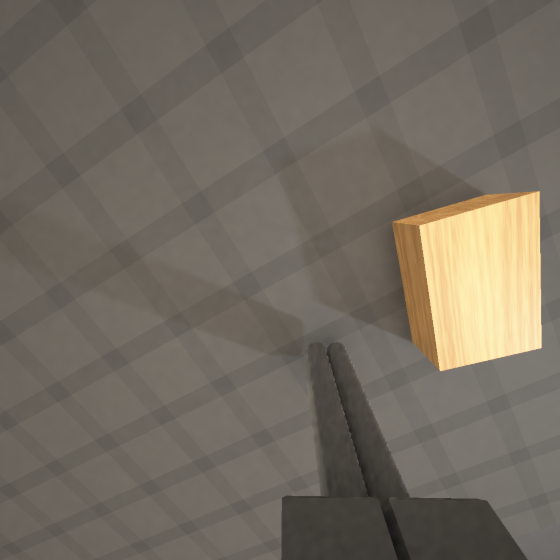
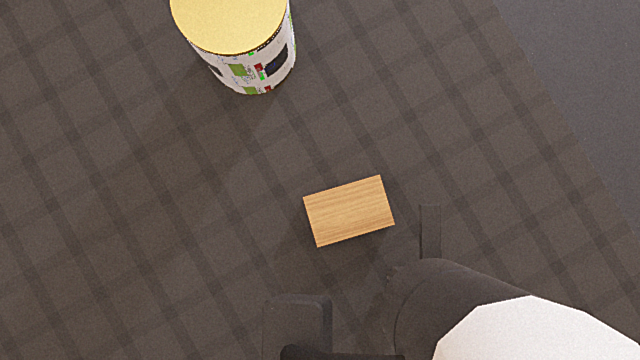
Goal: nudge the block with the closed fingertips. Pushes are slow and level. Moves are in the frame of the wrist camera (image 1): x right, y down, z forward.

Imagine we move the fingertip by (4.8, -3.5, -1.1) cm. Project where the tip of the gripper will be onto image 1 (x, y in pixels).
(435, 294)

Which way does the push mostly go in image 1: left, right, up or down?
right

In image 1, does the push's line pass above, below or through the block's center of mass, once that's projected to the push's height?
Through it

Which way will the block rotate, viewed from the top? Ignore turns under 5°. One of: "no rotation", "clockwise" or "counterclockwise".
no rotation

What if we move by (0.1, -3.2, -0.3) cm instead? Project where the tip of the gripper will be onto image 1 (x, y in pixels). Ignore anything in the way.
(329, 298)

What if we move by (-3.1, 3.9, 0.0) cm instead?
(263, 440)

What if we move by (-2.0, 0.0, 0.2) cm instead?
(284, 360)

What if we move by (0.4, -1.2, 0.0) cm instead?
(334, 337)
